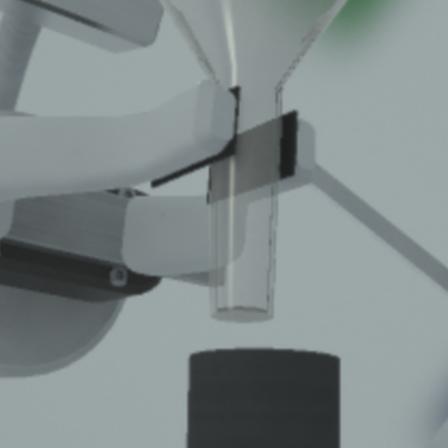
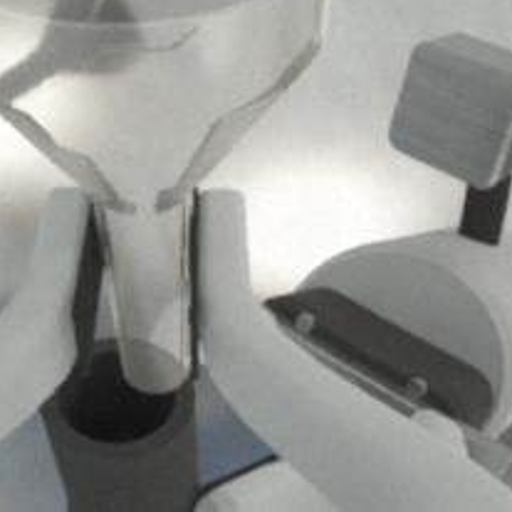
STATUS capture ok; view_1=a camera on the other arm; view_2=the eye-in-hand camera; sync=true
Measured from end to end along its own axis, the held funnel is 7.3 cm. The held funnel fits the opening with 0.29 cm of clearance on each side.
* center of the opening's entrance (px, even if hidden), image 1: (264, 359)
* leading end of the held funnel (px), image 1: (241, 316)
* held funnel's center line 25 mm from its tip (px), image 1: (245, 162)
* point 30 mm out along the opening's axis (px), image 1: (268, 178)
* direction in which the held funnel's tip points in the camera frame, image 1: [0.01, 0.95, -0.32]
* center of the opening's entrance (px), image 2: (116, 395)
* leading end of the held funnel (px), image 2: (156, 367)
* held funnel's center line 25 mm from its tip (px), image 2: (147, 260)
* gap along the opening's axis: 6 mm
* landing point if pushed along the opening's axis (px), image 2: (158, 387)
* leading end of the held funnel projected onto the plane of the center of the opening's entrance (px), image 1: (241, 353)
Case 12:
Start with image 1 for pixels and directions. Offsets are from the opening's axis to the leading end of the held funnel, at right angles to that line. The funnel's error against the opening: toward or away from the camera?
Toward
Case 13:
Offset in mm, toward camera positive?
5 mm
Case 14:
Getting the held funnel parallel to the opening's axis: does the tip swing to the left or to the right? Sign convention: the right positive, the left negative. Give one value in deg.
-1
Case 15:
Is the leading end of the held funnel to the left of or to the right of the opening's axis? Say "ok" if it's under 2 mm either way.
left
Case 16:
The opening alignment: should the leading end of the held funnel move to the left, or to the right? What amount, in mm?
4 mm right
